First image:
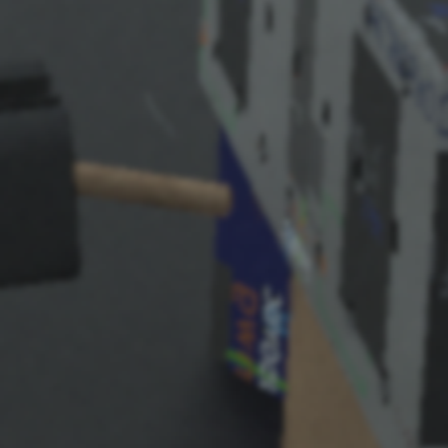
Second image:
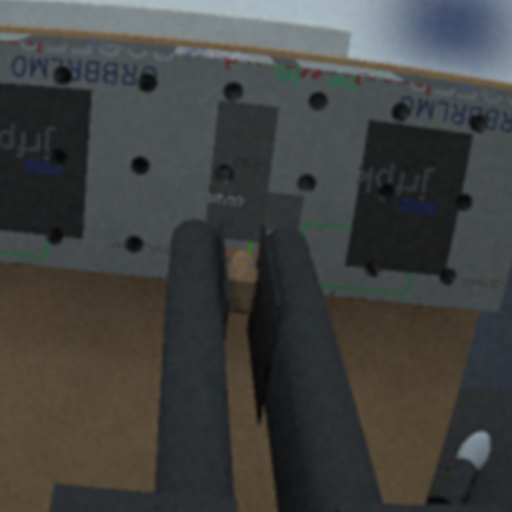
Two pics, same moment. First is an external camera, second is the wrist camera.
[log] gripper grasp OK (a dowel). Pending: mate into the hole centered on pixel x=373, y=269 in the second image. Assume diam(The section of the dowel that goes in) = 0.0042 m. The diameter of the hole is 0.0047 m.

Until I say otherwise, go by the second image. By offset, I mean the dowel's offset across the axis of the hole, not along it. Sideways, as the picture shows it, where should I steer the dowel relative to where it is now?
Further right
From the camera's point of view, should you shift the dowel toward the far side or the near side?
The far side
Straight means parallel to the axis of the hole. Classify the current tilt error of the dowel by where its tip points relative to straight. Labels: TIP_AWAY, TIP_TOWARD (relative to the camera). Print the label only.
TIP_AWAY
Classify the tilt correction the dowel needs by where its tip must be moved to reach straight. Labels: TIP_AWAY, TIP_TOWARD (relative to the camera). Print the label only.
TIP_TOWARD
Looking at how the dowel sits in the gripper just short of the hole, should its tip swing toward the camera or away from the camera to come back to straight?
Its tip should swing 10° toward the camera.
